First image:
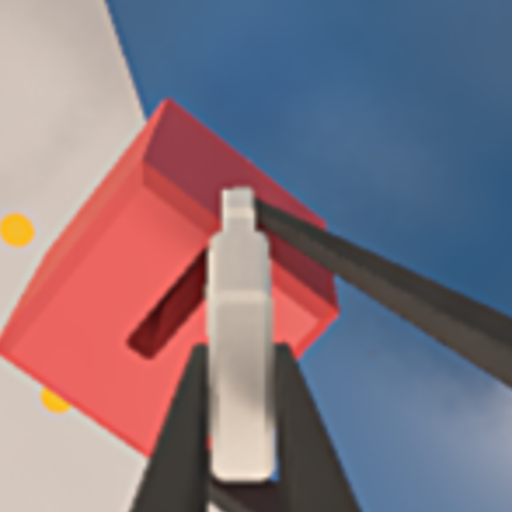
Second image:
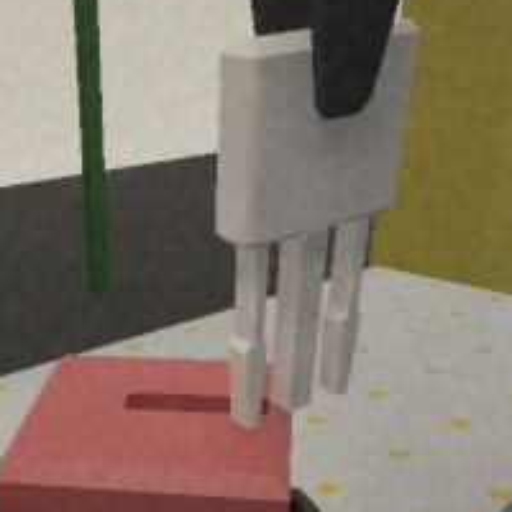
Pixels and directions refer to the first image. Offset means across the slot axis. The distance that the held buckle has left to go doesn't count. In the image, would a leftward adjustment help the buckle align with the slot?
Yes

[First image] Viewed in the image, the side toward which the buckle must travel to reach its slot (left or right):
Left

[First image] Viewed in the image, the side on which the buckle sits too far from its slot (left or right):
Right

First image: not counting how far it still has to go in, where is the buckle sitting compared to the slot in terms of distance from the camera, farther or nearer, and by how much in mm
nearer, 11.5 mm

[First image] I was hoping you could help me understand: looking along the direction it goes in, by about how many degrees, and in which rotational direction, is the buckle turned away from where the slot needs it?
40.2° counterclockwise

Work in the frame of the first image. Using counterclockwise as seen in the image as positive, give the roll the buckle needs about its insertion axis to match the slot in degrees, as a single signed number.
-40.2

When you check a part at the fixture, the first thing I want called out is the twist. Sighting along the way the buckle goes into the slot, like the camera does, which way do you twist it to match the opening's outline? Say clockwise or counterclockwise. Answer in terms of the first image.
clockwise

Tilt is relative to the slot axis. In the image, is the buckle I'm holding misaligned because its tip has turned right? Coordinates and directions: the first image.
No
